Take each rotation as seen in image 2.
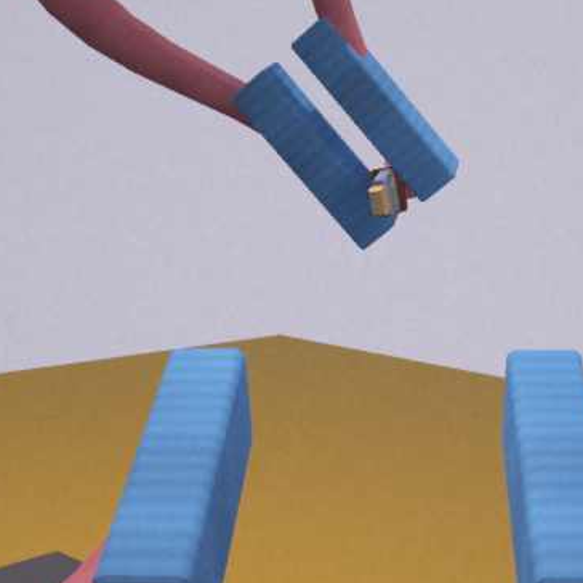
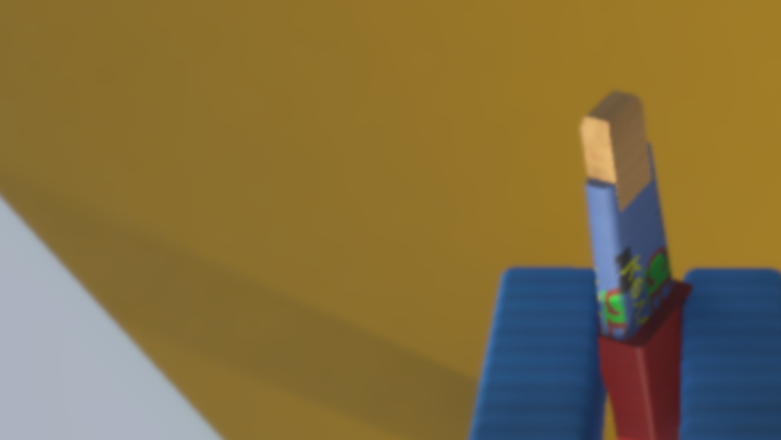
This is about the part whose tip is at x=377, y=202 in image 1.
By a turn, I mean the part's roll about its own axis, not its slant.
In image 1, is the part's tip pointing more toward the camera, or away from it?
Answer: Toward
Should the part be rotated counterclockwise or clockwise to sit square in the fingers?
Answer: Counterclockwise
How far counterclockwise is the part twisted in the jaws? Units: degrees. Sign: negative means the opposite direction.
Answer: -28.7
